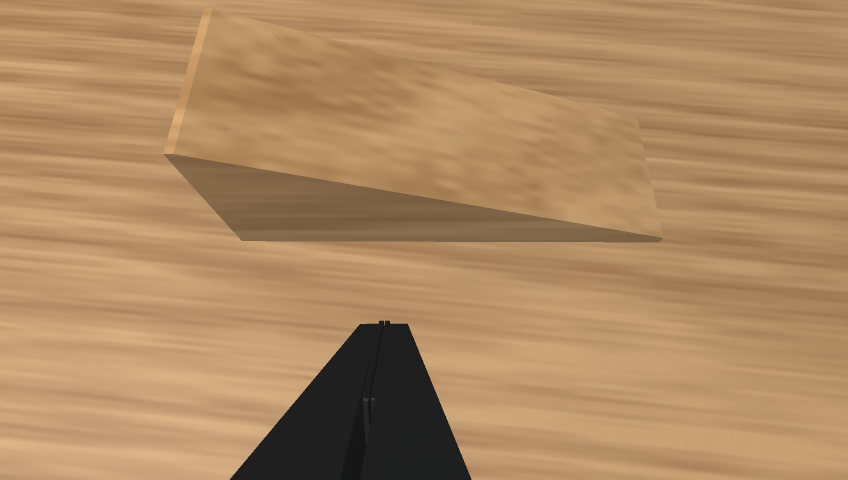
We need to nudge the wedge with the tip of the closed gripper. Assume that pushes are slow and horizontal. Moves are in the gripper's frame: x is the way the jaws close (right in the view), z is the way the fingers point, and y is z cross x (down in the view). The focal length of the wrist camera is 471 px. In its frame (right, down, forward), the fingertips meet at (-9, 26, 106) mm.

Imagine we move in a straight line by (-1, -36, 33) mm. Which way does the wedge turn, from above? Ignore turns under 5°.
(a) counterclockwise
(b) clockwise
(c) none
c

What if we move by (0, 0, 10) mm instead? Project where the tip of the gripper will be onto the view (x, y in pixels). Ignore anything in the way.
(389, 332)

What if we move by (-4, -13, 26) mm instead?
(377, 257)
